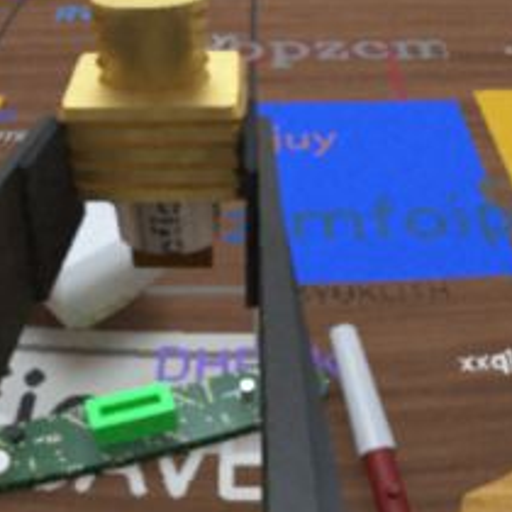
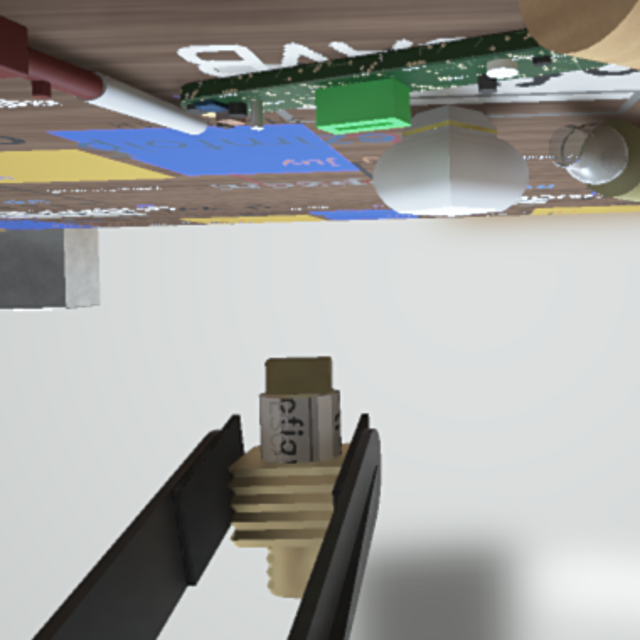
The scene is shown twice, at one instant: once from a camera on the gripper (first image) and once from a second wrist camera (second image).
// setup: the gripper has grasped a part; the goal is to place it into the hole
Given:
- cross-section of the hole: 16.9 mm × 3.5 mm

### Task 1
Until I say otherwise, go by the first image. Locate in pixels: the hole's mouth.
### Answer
(129, 404)

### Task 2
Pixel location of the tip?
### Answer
(173, 263)

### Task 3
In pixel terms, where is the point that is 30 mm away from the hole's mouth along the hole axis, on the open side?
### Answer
(113, 334)

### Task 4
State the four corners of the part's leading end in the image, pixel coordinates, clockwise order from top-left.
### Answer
(136, 258), (211, 258), (211, 268), (135, 268)

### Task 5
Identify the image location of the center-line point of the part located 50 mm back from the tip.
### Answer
(150, 48)

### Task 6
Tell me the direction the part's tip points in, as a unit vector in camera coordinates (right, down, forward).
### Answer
[0.02, 0.86, 0.51]

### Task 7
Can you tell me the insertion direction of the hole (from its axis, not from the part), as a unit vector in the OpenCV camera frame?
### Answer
[0.02, 0.86, 0.51]

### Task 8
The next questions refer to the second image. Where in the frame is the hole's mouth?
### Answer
(363, 126)

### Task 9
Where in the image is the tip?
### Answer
(298, 357)

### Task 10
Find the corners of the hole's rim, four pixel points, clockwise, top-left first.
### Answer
(332, 128), (389, 121), (395, 124), (339, 130)

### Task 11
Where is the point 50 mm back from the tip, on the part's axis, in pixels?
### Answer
(304, 552)

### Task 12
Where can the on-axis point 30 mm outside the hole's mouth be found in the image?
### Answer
(367, 240)

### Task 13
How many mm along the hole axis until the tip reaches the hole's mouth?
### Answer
59.9 mm

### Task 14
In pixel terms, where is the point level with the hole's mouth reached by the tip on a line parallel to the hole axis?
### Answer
(291, 124)

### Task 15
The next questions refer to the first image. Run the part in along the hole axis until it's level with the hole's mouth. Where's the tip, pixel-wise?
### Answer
(193, 422)

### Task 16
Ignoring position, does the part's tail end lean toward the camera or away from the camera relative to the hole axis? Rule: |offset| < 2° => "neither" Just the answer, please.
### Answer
neither

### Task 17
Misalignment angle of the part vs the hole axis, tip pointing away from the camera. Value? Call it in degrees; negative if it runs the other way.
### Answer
0

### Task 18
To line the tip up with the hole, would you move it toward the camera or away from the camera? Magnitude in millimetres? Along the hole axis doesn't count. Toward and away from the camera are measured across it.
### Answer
away, 9.1 mm

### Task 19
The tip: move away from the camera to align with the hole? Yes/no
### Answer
yes

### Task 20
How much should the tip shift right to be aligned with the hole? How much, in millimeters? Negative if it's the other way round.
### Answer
-15.8

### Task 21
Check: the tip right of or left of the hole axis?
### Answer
right

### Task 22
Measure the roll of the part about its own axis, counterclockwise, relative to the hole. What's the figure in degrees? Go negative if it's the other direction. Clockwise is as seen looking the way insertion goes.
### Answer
-19

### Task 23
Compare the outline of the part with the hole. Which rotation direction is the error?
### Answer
Clockwise

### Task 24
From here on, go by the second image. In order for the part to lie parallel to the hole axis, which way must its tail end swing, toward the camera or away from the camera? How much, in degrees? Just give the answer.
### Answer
0°
